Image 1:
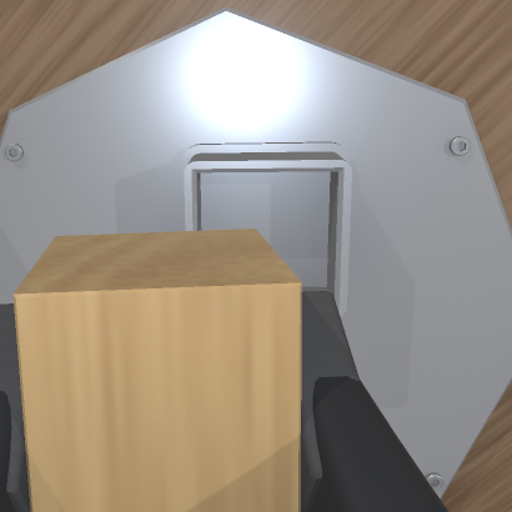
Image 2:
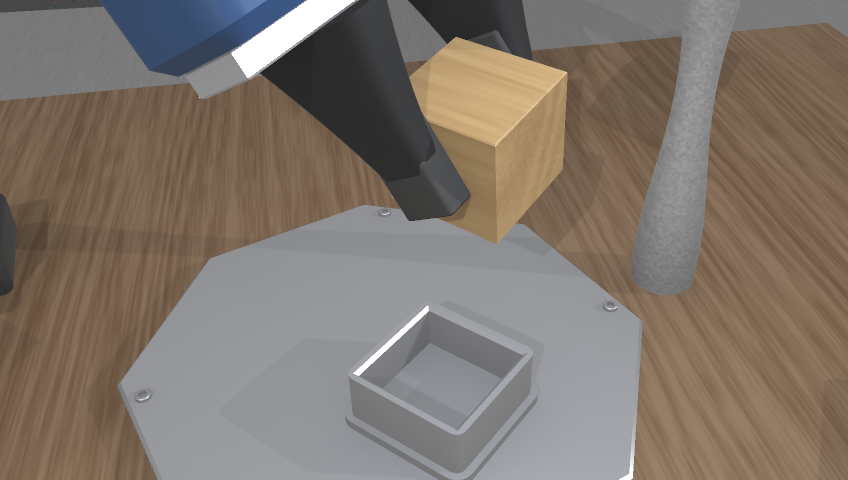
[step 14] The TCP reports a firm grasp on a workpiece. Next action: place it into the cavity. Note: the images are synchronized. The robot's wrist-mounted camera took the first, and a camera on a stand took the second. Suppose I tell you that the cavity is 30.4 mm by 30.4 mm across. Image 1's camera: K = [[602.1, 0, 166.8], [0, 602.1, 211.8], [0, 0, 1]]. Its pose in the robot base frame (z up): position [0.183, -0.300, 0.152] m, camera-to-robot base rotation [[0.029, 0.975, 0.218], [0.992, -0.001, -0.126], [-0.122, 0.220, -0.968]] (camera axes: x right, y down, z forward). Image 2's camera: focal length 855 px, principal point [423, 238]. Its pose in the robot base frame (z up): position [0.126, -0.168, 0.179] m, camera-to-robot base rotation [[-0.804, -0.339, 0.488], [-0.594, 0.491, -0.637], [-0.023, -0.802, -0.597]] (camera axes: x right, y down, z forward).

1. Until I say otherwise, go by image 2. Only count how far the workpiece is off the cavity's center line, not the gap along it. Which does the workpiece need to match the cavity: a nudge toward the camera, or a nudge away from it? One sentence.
It needs a nudge toward the camera.

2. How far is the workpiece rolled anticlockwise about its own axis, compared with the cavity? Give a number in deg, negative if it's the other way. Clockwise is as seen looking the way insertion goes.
0
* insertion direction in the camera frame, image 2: [0.02, 0.80, 0.60]
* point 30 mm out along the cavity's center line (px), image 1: [272, 287]
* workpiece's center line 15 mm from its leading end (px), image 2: [475, 135]
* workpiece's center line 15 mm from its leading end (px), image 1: [161, 368]
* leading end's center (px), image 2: [477, 184]
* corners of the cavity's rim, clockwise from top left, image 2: [358, 372], [428, 308], [523, 352], [456, 426]
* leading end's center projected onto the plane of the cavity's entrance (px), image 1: [186, 246]
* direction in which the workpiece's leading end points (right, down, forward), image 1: [-0.03, -0.17, 0.98]

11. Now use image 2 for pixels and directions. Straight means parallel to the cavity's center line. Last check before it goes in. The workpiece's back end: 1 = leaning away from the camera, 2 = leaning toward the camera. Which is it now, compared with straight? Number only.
2

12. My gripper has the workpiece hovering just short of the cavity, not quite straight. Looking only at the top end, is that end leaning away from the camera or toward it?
Toward the camera.
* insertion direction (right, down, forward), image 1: [0.12, -0.22, 0.97]

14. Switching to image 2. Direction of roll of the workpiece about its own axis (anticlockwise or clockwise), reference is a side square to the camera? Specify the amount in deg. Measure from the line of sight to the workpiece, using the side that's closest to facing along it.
35 deg clockwise
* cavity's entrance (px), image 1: [266, 241]

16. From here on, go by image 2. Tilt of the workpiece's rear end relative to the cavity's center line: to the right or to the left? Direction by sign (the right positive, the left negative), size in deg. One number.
-3
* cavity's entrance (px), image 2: [441, 362]
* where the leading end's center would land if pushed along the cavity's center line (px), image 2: [475, 322]
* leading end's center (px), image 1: [159, 326]
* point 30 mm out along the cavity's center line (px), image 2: [440, 271]
